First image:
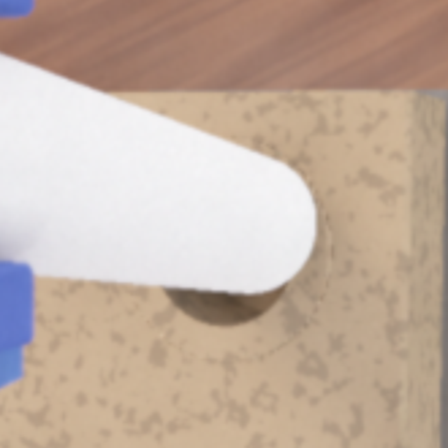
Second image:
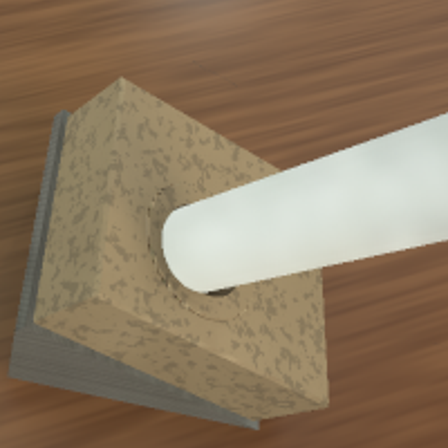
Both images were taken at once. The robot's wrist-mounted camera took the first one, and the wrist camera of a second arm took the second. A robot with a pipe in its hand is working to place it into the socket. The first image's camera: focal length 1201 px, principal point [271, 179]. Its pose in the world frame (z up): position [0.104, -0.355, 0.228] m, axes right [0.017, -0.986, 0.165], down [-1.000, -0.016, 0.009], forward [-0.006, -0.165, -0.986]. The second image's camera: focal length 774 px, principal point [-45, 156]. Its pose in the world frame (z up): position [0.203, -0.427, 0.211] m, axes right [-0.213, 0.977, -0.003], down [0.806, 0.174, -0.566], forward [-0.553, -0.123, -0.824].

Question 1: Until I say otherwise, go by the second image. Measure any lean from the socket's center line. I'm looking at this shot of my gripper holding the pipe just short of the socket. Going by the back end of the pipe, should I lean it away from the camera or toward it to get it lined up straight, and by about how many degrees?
Away from the camera, 4°
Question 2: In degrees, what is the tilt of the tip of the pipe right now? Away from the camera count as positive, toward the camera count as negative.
+4°
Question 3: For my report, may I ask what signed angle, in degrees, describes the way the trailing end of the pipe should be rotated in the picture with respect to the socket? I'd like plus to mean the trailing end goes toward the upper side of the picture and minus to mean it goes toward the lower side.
+6°
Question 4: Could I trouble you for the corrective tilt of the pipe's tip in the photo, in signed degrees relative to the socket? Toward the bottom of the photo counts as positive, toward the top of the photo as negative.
+6°
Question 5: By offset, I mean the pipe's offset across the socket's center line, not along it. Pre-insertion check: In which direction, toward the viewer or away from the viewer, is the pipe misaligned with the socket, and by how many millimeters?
Toward the viewer, 8 mm
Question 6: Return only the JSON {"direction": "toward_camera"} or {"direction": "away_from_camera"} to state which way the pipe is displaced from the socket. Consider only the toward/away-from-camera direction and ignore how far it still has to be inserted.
{"direction": "toward_camera"}
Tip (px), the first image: [251, 224]
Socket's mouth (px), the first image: [221, 249]
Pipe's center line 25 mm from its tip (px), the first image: [191, 210]
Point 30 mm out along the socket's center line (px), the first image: [146, 260]
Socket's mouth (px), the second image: [204, 249]
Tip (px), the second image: [195, 248]
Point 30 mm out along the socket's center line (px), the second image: [293, 211]
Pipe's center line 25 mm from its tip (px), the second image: [270, 227]
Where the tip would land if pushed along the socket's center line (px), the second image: [184, 253]
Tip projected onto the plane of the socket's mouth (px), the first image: [259, 223]
